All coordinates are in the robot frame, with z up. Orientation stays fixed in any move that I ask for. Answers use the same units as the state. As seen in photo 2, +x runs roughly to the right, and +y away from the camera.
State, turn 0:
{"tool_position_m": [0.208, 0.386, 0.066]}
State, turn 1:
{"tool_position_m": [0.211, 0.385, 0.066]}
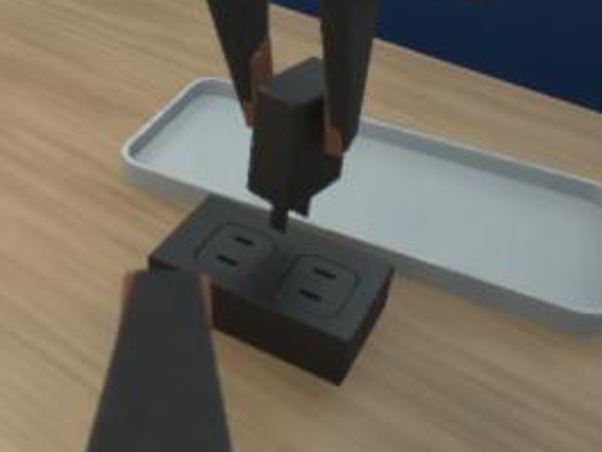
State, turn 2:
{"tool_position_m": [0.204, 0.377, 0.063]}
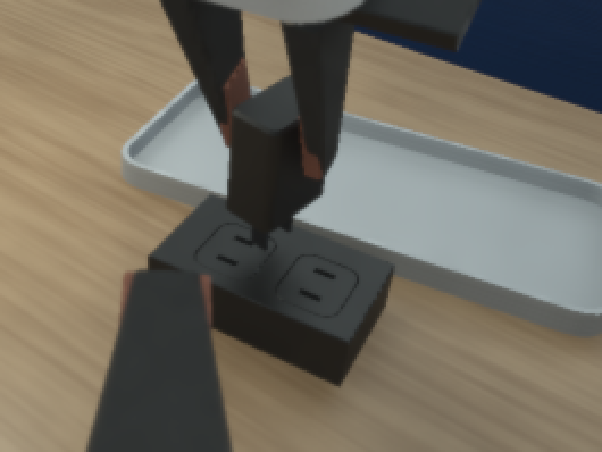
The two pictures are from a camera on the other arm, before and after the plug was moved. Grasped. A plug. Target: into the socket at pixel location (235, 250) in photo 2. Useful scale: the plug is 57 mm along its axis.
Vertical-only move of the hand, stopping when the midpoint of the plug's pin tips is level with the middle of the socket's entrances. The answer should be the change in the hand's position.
[0.000, 0.000, -0.006]

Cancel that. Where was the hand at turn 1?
[0.211, 0.385, 0.066]
